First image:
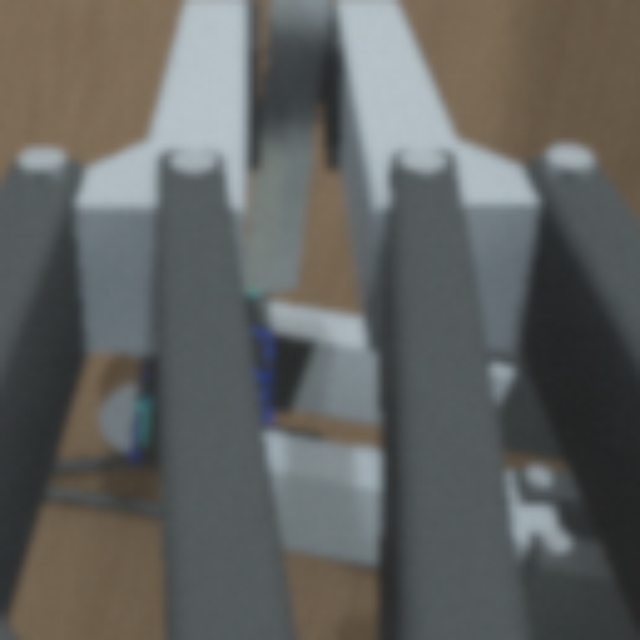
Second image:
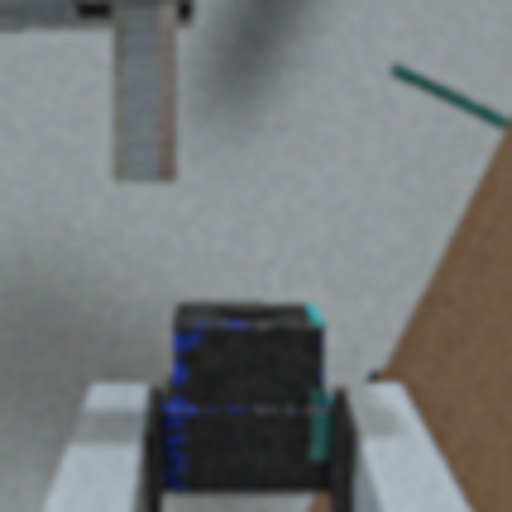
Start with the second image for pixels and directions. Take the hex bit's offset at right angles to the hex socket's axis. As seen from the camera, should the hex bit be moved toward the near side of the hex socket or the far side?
far

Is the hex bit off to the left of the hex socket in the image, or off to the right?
It's off to the left.

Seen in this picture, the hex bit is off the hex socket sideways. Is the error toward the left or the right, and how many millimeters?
Toward the left, 14 mm

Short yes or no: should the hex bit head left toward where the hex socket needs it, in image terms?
No
